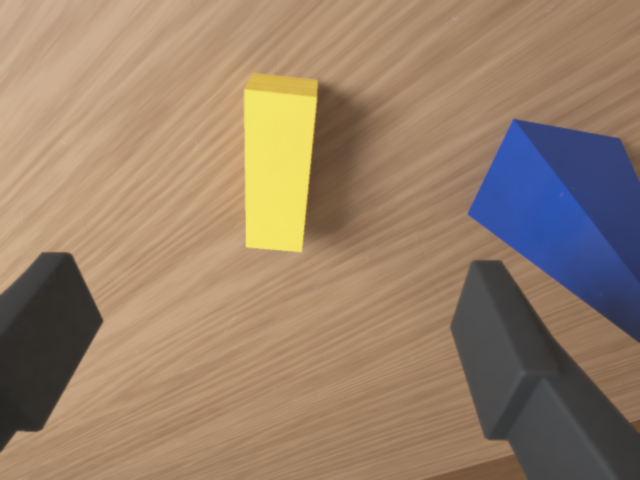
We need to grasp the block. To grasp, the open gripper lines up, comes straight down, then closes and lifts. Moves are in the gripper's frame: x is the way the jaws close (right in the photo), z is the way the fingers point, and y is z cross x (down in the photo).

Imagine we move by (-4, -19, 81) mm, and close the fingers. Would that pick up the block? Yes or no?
Yes

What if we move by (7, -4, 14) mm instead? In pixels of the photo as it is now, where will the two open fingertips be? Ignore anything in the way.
(138, 237) and (475, 243)

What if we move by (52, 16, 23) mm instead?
(321, 274) and (602, 280)

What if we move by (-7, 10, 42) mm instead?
(139, 216) and (395, 221)
